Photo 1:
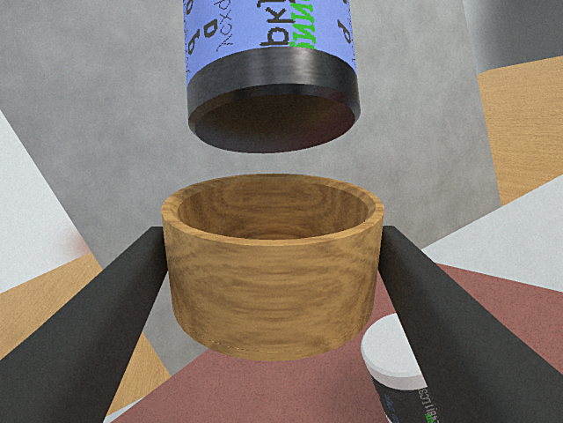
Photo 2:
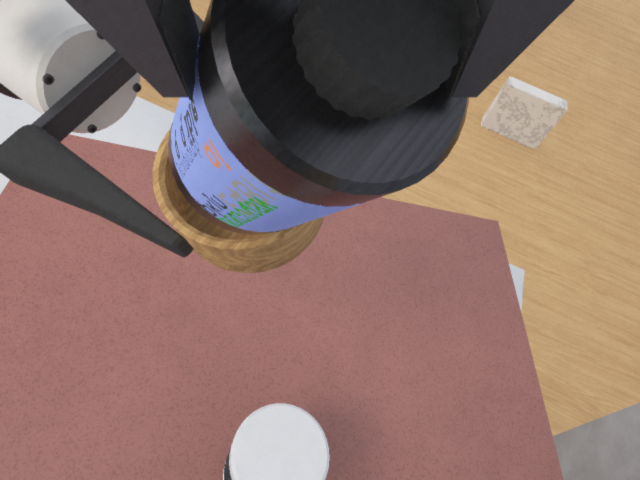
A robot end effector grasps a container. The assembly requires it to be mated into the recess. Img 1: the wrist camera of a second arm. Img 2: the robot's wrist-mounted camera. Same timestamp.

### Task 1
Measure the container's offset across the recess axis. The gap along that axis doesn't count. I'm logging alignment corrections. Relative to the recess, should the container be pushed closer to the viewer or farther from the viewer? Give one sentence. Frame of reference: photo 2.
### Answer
It should be pushed farther from the viewer.
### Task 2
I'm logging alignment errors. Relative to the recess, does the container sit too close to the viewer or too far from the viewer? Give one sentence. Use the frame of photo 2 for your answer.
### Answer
It sits too close to the viewer.
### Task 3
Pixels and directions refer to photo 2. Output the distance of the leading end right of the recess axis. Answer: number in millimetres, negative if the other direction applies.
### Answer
+5
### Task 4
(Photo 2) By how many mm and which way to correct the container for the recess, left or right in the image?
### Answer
5 mm left
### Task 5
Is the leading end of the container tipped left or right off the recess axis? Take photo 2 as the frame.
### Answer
Left
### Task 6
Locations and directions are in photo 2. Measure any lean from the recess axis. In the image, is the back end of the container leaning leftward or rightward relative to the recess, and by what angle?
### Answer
Rightward, 18°
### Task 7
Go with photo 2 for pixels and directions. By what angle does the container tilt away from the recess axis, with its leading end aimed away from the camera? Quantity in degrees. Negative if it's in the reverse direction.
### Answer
+21
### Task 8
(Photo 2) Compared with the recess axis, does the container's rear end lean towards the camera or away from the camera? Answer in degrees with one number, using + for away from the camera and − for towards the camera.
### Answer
-21
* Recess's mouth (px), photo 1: (273,198)
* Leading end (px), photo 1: (275,130)
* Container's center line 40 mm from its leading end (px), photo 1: (267,22)
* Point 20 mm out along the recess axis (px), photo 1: (273,137)
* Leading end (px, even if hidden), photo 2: (251,156)
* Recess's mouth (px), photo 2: (239,166)
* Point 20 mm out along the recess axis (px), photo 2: (230,140)
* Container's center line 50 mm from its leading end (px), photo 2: (301,106)
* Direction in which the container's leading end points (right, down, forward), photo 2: [-0.40, 0.09, 0.91]
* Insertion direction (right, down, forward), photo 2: [0.00, 0.33, 0.94]
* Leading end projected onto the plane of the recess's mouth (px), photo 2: (258,182)
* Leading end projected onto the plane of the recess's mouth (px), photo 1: (275,189)
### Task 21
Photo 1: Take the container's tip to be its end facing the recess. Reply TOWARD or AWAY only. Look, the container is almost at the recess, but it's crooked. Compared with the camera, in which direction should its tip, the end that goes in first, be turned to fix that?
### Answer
AWAY
